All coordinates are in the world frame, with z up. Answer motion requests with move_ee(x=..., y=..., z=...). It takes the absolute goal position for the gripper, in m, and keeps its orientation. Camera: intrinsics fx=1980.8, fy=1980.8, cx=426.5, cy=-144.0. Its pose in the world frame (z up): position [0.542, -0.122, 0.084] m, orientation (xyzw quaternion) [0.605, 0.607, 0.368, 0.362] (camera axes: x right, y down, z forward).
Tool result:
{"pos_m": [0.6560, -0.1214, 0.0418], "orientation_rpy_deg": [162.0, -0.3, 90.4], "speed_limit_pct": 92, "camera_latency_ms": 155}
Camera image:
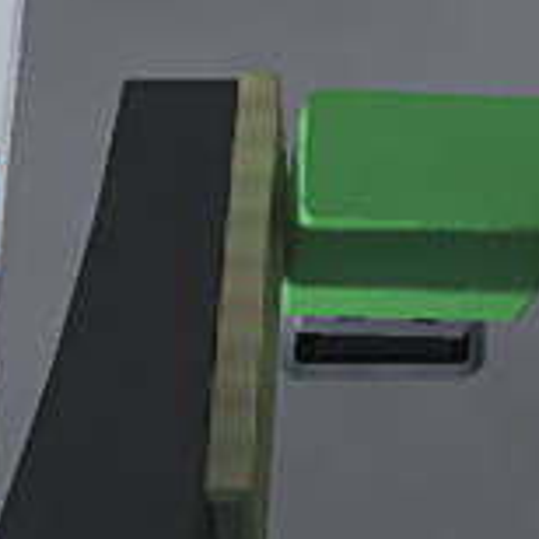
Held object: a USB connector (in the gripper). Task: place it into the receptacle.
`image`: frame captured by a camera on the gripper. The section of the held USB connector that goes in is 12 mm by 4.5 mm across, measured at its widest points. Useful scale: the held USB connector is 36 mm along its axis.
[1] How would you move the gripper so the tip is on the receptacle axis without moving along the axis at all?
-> move_ee(x=0.6560, y=-0.1213, z=0.0431)
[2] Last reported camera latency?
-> 155 ms
